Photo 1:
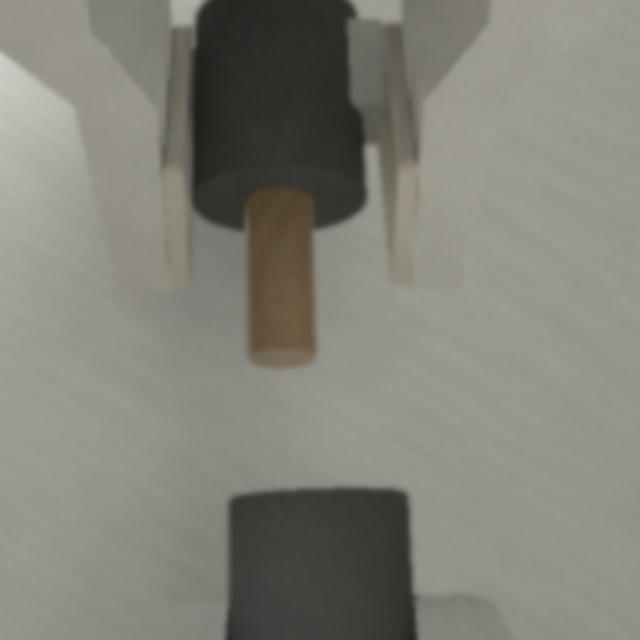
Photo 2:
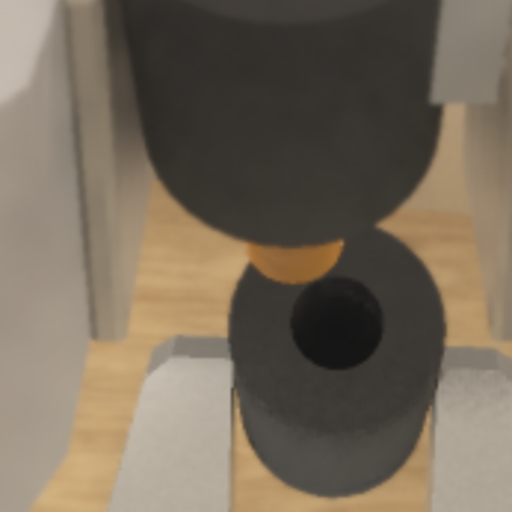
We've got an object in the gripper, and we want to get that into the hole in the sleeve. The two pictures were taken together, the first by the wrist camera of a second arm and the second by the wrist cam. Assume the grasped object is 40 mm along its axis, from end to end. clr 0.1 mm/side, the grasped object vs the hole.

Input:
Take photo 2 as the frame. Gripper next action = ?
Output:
Tilt the object's tail end 7° toward the viewer, pivoting on its tip. Move the object 3 mm to the right and 2 mm toward the viewer. Then slide it straight in.

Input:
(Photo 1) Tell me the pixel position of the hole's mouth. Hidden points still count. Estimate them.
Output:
(318, 494)

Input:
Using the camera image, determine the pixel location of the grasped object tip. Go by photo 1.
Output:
(281, 359)

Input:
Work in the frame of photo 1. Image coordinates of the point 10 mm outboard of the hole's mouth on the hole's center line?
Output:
(316, 390)

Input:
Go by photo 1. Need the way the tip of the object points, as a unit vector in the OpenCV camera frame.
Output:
[0.04, 0.87, -0.48]

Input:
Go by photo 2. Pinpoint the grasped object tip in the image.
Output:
(293, 239)

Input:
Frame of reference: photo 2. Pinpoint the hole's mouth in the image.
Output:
(337, 322)

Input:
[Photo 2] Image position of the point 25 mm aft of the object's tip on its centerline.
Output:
(290, 39)

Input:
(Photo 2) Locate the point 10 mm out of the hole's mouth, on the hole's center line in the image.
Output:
(339, 280)

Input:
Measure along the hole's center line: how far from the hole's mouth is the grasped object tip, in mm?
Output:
13 mm

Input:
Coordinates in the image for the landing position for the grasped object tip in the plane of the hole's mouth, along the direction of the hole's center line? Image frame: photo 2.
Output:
(295, 298)

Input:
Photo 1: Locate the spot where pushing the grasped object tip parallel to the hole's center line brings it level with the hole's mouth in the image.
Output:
(284, 497)

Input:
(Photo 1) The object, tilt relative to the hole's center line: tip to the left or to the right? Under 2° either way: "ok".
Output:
ok
